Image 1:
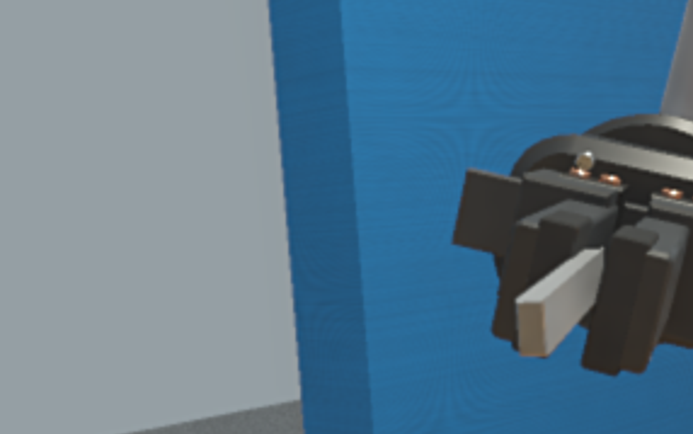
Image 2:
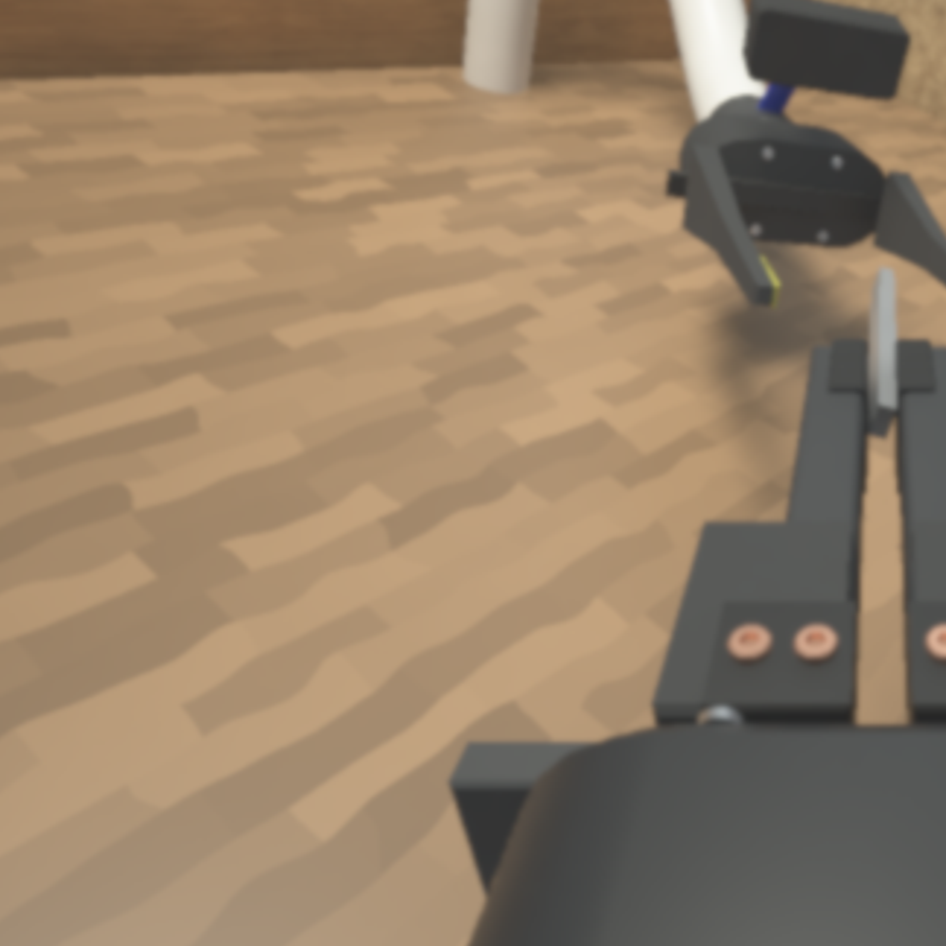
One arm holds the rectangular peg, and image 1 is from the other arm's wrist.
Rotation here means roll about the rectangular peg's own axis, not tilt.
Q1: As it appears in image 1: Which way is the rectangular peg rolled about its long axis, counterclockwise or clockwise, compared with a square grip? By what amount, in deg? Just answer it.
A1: counterclockwise, 17°
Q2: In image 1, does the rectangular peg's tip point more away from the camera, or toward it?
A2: toward
